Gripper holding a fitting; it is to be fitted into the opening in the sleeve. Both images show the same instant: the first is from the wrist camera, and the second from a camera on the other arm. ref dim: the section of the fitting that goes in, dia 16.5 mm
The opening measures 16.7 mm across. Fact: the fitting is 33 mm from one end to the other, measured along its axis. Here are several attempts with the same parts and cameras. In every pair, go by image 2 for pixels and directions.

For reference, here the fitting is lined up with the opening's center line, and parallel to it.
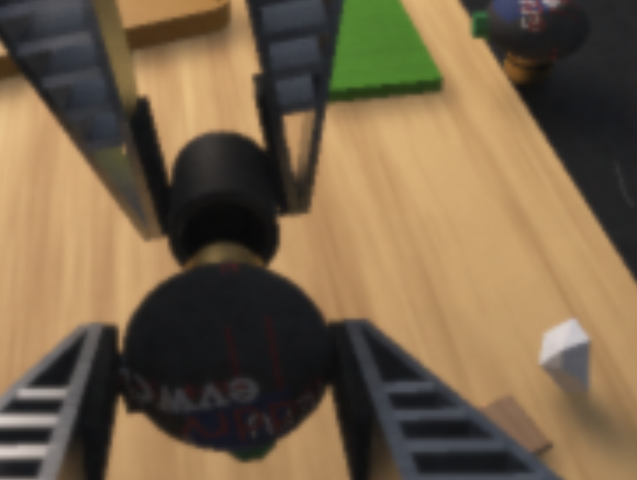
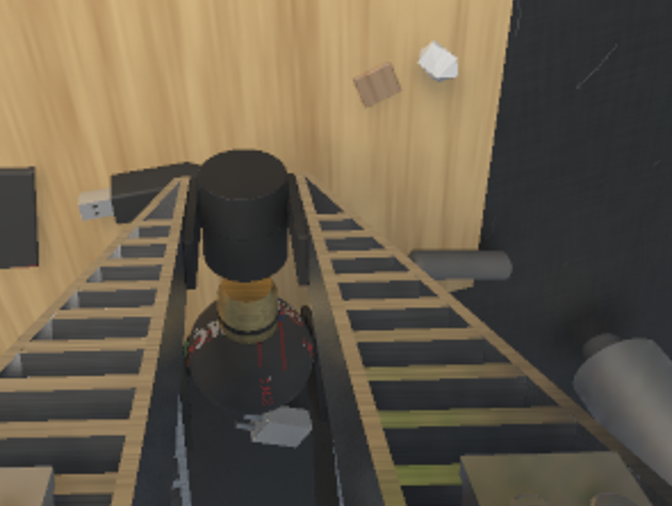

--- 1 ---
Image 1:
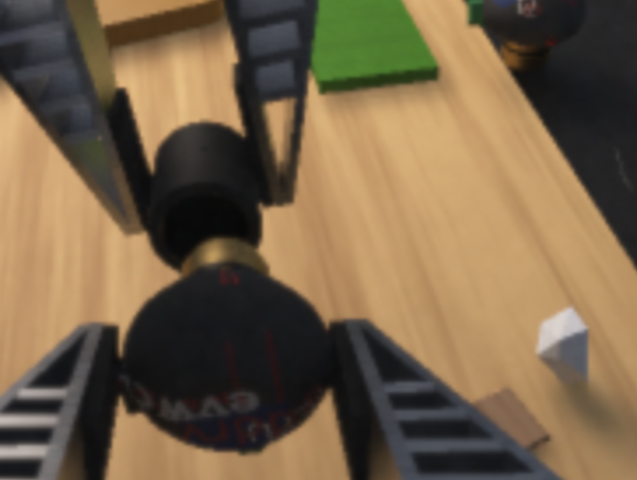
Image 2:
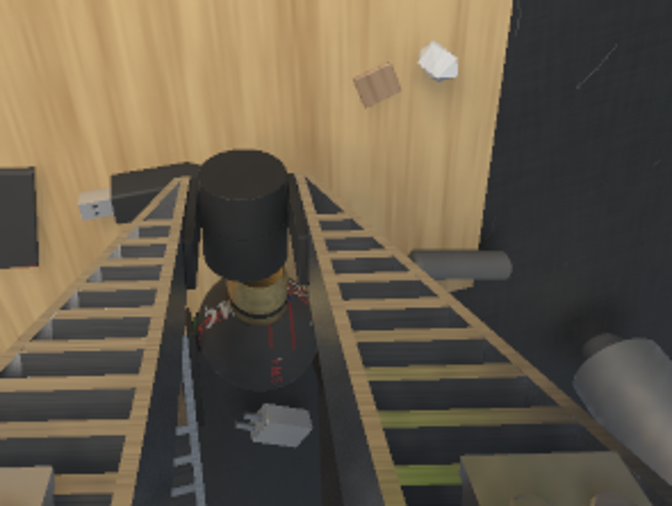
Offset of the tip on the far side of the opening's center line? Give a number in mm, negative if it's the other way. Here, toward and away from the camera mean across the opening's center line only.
2.6
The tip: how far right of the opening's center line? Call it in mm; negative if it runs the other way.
3.1
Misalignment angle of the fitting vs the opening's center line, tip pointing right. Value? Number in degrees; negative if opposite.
2
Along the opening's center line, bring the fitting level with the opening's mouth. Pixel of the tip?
(257, 244)

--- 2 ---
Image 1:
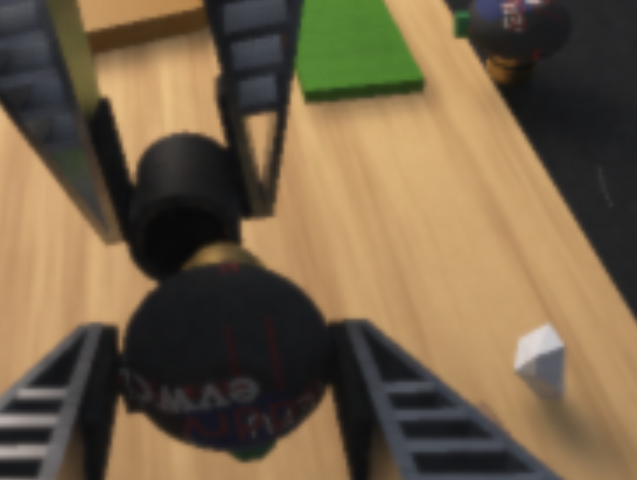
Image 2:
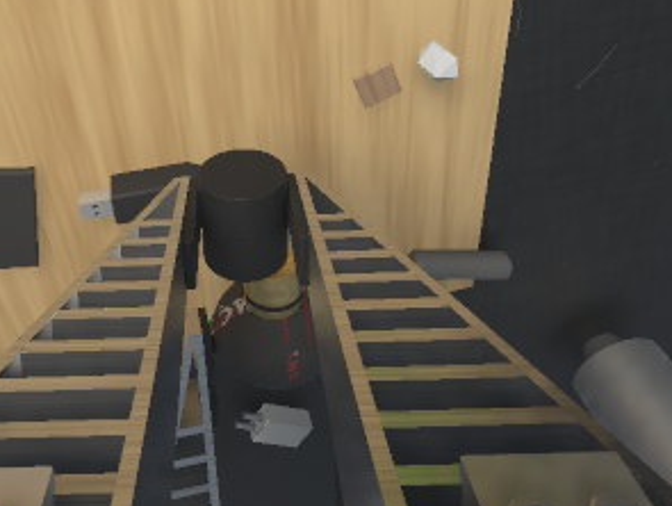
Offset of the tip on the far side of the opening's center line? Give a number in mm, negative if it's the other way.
3.6
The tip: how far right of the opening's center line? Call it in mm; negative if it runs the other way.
7.0
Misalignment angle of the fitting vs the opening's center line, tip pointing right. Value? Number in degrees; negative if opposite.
0
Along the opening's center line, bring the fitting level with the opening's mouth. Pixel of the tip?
(271, 241)

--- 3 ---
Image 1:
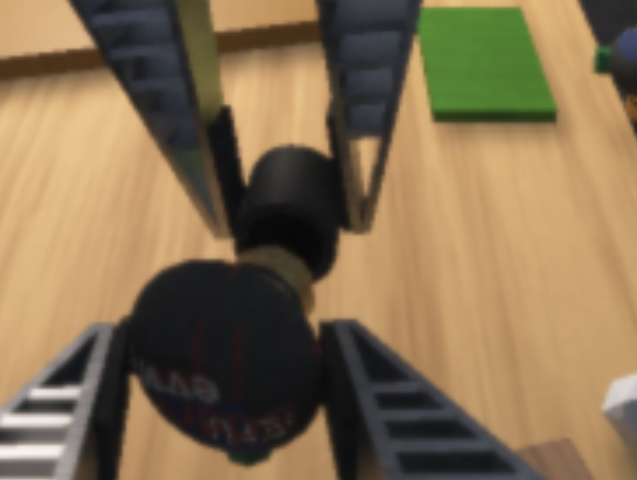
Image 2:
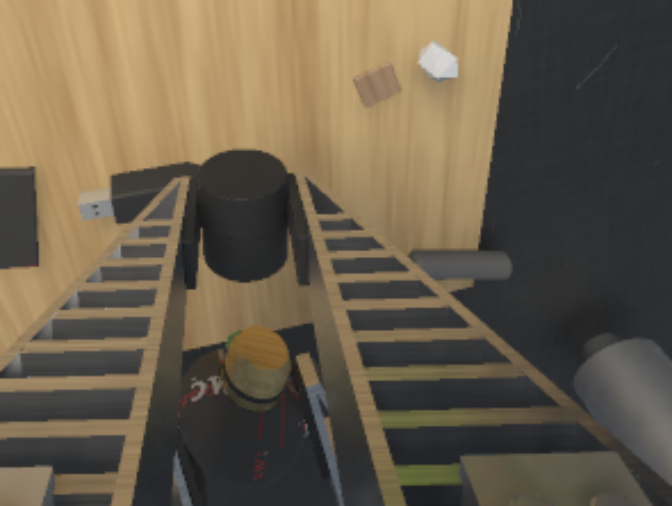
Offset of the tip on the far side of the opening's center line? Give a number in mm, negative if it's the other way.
-9.5
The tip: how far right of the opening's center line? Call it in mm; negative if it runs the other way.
3.6
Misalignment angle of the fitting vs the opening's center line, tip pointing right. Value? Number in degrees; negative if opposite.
17
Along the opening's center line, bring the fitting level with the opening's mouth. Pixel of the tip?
(260, 278)
